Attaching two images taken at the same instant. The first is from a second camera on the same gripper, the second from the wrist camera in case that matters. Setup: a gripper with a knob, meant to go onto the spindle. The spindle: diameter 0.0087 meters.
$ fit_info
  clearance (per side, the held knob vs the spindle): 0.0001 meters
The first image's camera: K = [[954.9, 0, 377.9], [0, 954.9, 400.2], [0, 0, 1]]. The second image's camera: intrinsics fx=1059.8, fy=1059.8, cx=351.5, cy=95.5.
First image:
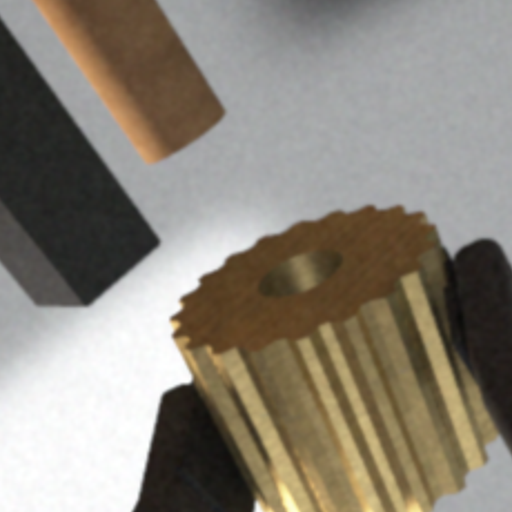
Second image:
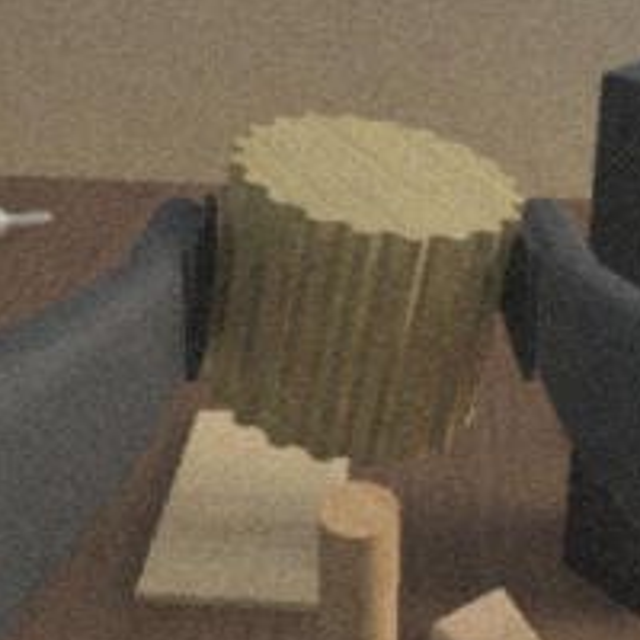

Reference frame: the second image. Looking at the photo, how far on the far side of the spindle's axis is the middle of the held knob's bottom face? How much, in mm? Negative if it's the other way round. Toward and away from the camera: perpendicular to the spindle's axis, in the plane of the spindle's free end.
0.0

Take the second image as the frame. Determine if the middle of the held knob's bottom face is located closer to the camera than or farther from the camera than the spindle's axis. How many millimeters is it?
0.0 mm

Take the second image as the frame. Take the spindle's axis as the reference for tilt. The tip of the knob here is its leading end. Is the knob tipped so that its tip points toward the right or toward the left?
Its tip points toward the left.
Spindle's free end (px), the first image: (185, 136)
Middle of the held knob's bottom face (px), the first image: (300, 272)
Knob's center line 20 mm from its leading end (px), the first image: (367, 431)
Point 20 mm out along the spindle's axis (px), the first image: (300, 310)
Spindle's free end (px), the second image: (358, 508)
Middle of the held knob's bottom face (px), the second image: (338, 374)
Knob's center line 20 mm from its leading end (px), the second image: (373, 196)
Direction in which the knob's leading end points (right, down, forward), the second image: [-0.17, 0.93, 0.32]
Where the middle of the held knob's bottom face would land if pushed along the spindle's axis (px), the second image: (338, 508)
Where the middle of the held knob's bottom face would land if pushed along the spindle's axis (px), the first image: (205, 125)

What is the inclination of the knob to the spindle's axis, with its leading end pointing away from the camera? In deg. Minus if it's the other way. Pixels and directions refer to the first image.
-3

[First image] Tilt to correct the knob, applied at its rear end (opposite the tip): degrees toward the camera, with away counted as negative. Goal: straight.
3°
